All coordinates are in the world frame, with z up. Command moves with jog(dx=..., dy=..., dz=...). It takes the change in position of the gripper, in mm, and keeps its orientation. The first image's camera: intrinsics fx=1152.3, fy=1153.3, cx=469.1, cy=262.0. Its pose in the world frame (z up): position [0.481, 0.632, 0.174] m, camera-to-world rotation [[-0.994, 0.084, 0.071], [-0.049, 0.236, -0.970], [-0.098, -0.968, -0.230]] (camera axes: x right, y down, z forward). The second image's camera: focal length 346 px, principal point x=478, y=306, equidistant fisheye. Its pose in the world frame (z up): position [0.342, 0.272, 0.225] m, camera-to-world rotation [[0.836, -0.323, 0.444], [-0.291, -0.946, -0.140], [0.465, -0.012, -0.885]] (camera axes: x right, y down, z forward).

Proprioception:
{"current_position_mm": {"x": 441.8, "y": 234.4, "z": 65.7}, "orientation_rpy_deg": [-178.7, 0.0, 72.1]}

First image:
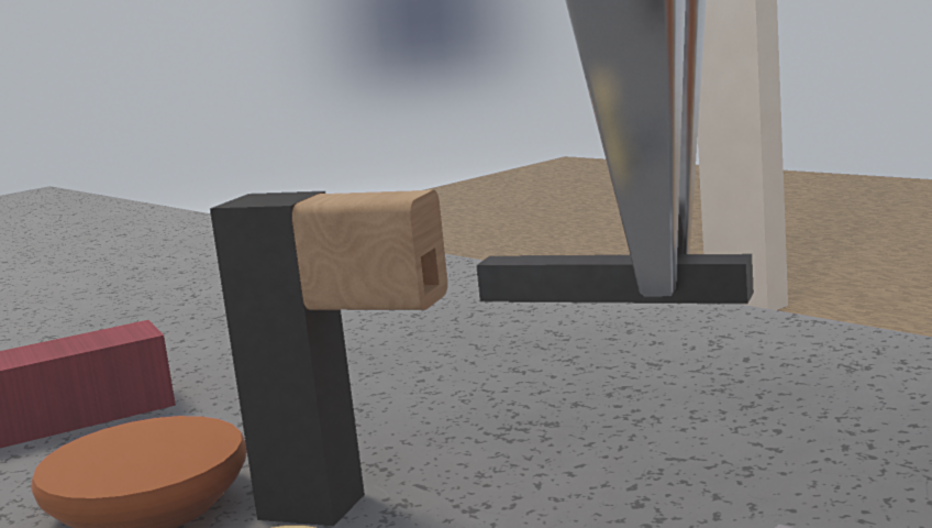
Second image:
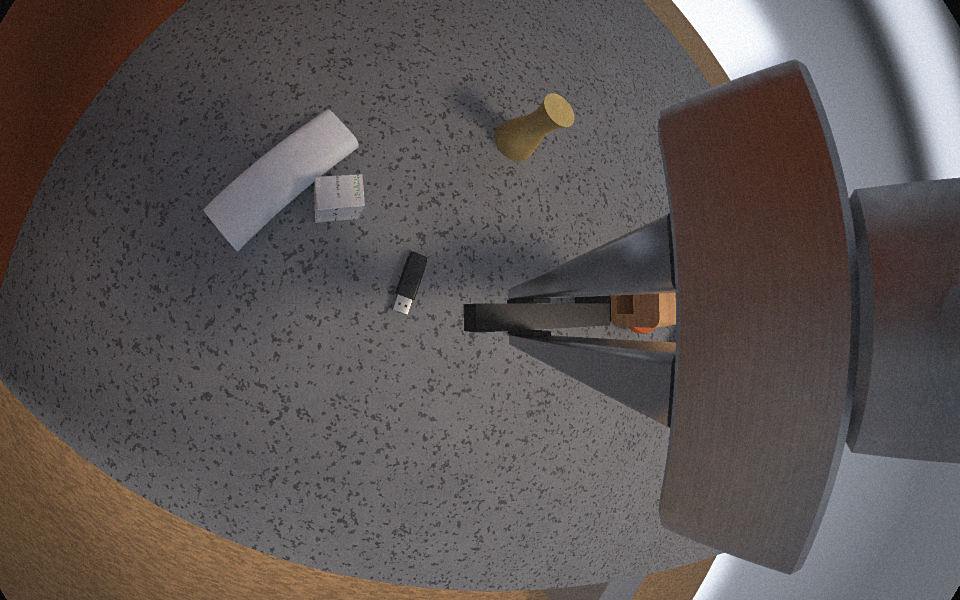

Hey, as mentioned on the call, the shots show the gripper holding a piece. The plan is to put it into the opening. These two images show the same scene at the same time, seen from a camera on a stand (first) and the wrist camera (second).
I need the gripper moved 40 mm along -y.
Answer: jog(dx=0.0, dy=-40.0, dz=0.0)
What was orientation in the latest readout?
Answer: [-178.7, 0.0, 72.1]
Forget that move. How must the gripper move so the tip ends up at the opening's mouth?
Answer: jog(dx=20.1, dy=0.9, dz=4.9)
